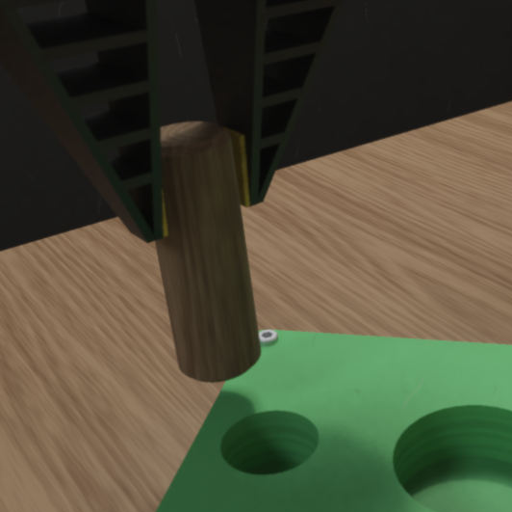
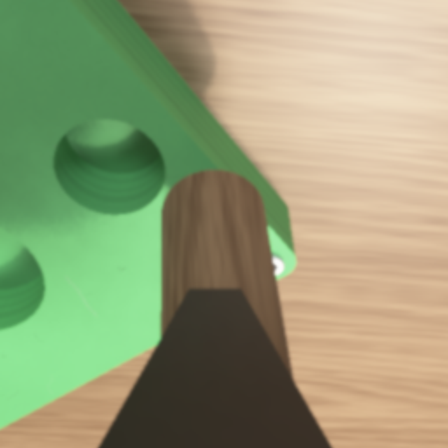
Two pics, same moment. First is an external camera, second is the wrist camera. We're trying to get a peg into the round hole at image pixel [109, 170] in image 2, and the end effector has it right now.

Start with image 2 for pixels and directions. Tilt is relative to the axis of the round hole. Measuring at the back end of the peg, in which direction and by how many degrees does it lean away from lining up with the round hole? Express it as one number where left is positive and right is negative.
-2°
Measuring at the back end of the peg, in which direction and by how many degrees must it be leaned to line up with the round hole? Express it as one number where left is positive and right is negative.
+2°
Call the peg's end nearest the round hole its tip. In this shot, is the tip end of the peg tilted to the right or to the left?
It's tilted to the left.
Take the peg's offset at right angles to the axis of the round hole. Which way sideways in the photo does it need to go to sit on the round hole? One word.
left
